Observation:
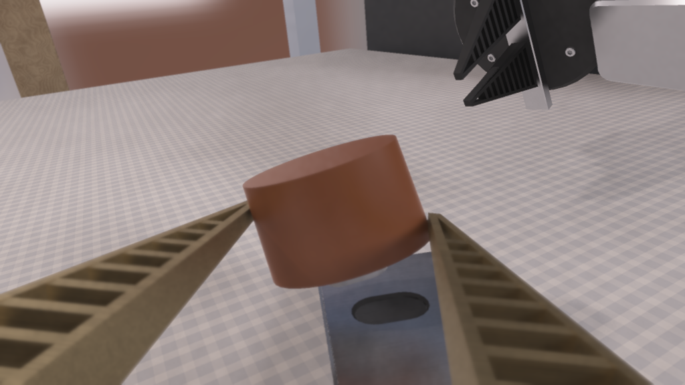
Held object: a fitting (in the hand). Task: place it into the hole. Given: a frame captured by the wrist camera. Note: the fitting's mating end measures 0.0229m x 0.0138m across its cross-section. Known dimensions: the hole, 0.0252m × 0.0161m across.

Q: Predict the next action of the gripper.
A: Tilt the fitting's tail end 11.6° to the right, pivoting on its leading end. Twist it 7.0° anticlockwise, as seen from its tail end. Shift the fitting 0.010 m to the right and 0.001 m nearer to the camera. Then push it straight in.

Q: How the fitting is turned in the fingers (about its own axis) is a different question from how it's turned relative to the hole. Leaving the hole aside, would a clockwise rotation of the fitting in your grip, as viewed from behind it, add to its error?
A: No

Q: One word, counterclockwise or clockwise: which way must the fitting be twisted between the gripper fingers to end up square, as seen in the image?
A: clockwise

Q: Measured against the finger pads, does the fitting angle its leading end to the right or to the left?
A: Right

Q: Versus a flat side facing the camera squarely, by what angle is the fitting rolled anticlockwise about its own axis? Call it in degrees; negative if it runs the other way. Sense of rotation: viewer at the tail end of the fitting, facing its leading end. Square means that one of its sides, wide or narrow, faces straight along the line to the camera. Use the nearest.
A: -6.7

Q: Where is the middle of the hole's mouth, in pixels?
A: [390, 307]

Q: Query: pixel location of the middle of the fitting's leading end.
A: [357, 272]

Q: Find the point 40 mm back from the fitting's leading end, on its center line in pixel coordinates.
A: [319, 164]

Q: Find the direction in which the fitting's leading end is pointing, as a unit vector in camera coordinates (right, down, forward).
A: [0.30, 0.90, 0.30]

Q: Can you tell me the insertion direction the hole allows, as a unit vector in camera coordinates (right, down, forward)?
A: [0.10, 0.95, 0.29]

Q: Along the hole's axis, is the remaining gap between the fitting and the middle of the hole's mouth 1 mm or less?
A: No

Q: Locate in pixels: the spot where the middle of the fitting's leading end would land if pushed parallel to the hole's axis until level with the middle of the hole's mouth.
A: [360, 307]

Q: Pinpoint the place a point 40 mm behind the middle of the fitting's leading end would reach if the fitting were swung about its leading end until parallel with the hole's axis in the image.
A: [345, 158]

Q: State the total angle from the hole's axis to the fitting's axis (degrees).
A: 11.8°
